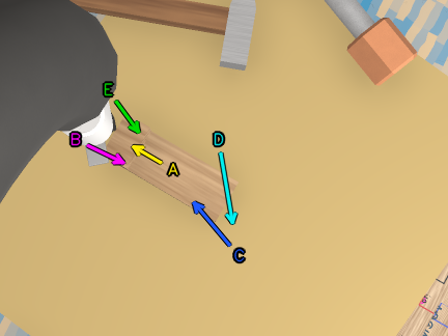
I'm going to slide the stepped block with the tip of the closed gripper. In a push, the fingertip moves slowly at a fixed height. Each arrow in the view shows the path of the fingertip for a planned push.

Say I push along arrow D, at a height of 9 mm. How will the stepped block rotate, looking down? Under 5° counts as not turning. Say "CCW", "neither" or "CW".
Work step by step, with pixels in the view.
The push goes from [220, 153] to [232, 222].
In the view, it goes mostly down.
The center of mass is at [160, 162].
The push's line passes right of the center of mass.
Pushing down, right of the center of mass, turns it clockwise.
Answer: CW
